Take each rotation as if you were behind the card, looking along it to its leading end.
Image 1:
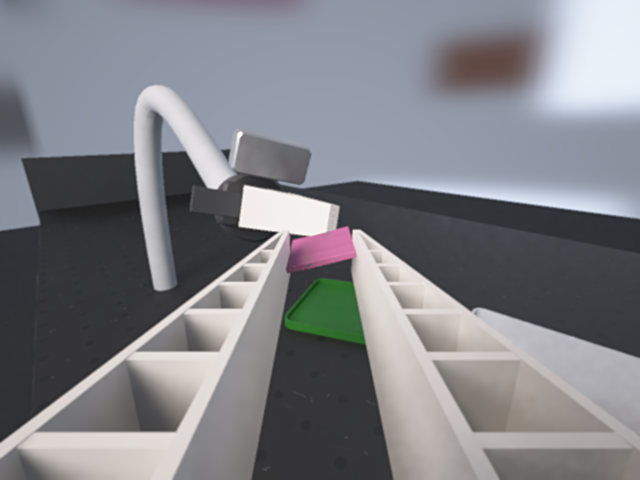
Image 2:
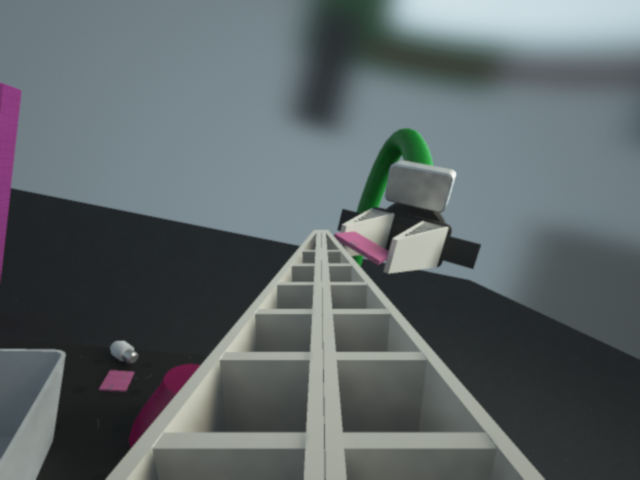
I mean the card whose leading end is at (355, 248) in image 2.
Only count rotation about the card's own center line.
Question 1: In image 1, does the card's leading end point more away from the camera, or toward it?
away
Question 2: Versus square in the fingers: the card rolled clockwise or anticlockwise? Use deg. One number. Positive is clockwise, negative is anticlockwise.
-14
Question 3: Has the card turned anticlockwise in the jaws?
yes
